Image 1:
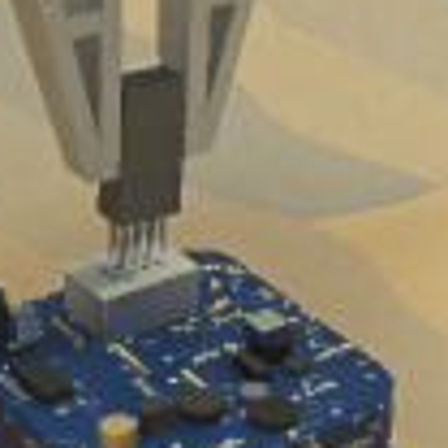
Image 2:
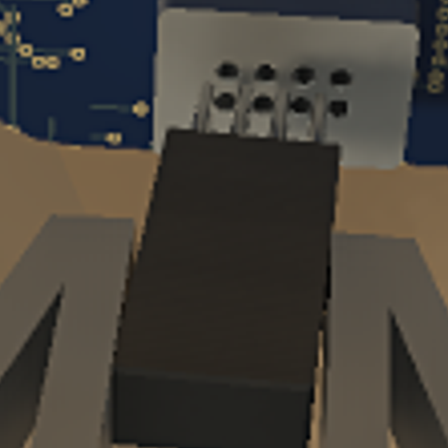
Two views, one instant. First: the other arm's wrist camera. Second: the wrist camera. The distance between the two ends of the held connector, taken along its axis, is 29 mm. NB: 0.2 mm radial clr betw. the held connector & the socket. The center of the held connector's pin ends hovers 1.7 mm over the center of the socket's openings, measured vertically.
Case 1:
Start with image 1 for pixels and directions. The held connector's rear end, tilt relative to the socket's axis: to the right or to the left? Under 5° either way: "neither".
neither
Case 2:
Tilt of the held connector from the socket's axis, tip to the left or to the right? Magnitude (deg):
4° left
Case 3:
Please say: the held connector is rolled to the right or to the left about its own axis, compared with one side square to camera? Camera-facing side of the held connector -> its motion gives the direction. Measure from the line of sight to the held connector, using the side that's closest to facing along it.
right
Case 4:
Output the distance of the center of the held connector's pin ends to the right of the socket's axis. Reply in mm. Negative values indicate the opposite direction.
1
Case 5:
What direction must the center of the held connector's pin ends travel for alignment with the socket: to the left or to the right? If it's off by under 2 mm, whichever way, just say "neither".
neither
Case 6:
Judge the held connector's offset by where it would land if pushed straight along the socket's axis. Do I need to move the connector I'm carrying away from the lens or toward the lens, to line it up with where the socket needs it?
I need to move it toward the lens.
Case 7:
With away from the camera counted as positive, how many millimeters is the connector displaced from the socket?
1 mm
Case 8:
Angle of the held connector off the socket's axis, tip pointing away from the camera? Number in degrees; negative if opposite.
-2
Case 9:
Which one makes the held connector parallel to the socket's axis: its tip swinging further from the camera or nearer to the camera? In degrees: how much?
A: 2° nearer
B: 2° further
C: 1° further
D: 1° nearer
B
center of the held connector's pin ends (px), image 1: (136, 254)
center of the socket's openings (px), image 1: (130, 266)
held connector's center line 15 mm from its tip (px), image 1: (141, 165)
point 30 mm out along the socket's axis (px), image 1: (125, 89)
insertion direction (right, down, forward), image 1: [-0.04, 0.86, 0.51]
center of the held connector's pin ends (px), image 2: (263, 108)
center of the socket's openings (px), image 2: (283, 91)
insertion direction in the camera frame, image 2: [-0.05, -0.56, 0.83]
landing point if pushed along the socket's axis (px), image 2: (263, 93)
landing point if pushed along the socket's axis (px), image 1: (137, 263)
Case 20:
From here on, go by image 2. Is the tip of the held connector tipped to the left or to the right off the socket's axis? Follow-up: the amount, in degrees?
5° right
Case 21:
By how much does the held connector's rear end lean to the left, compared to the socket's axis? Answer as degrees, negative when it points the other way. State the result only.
5
